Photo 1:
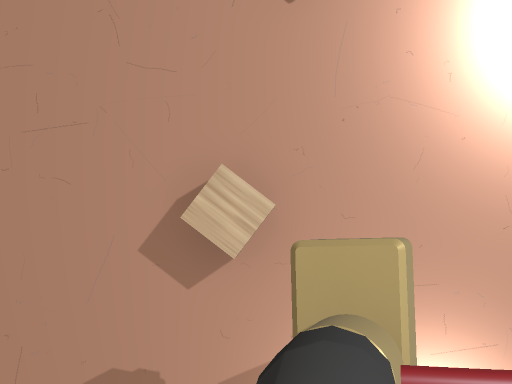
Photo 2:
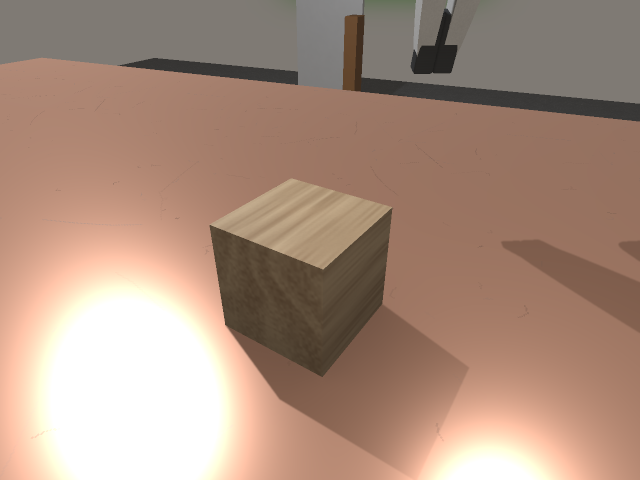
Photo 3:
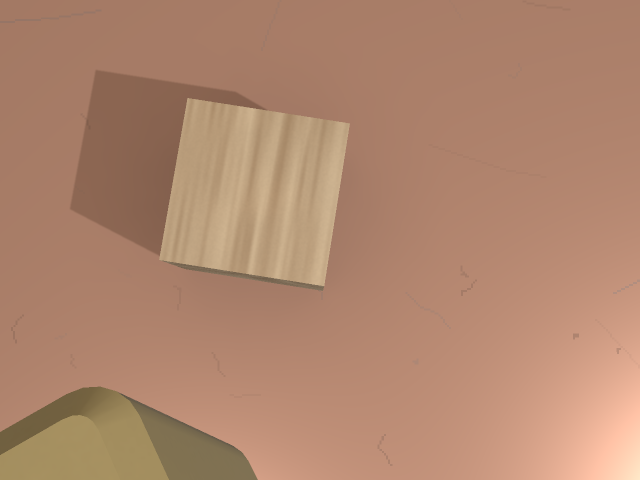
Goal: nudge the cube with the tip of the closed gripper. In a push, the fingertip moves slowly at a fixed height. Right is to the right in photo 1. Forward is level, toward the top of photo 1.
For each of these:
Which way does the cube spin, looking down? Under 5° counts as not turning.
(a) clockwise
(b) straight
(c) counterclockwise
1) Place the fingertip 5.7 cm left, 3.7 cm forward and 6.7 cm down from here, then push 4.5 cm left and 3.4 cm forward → b
